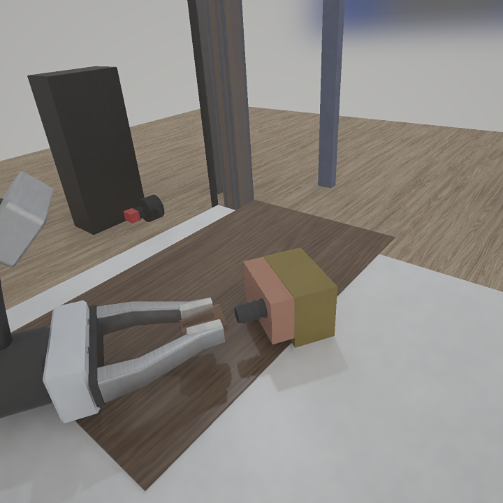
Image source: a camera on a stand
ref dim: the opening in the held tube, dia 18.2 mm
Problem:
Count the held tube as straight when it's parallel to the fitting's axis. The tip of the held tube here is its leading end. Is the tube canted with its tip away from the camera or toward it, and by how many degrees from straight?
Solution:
Tip toward the camera, 9°
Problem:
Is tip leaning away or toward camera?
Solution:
toward
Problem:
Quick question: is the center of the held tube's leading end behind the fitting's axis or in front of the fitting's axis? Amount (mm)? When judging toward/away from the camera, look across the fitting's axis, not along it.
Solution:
Hard to tell from this view: probably between 9 mm in front and 11 mm behind. A closer look or another angle would help.
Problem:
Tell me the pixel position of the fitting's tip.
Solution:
(236,315)
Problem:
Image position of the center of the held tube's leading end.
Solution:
(224,315)
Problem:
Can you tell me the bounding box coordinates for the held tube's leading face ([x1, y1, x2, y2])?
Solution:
[219, 303, 229, 327]
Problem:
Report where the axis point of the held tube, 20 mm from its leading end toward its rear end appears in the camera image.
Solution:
(202,325)
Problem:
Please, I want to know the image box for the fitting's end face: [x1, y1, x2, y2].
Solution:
[234, 307, 239, 323]
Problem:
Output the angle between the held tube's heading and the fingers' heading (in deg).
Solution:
12
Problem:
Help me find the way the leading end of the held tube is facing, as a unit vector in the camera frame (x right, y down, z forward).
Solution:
[0.92, -0.38, 0.13]
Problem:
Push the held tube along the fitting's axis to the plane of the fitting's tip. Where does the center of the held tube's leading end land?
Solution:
(236,312)
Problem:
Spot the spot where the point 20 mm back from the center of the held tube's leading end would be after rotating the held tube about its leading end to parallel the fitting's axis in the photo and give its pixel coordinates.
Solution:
(201,321)
